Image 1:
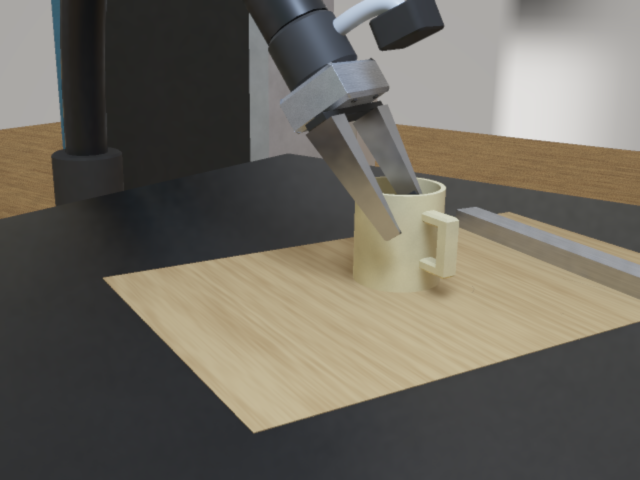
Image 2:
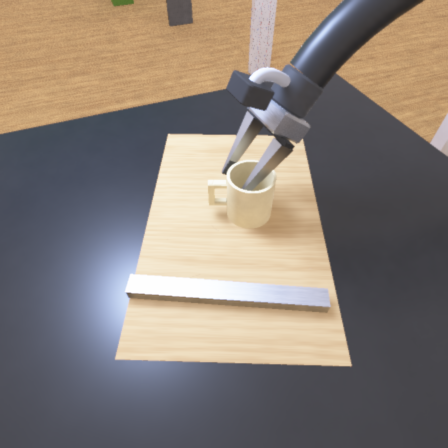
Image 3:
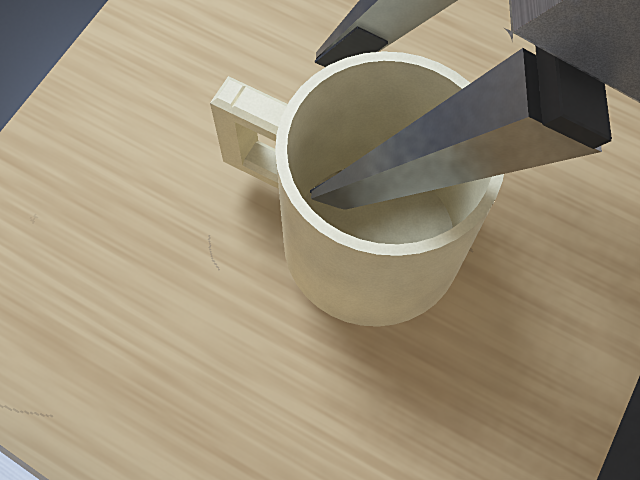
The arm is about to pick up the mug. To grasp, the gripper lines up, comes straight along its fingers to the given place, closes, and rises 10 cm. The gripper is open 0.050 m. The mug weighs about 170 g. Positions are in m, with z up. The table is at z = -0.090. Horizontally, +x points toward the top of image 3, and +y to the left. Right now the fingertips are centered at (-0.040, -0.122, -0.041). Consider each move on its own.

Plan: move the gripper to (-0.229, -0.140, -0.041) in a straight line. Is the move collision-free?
No

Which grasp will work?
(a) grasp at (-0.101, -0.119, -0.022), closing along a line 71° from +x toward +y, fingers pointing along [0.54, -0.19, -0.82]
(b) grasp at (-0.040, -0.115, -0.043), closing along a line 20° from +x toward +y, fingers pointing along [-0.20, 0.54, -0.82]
(b)

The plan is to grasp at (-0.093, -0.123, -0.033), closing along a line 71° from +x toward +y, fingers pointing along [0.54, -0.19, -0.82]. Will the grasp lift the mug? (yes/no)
no
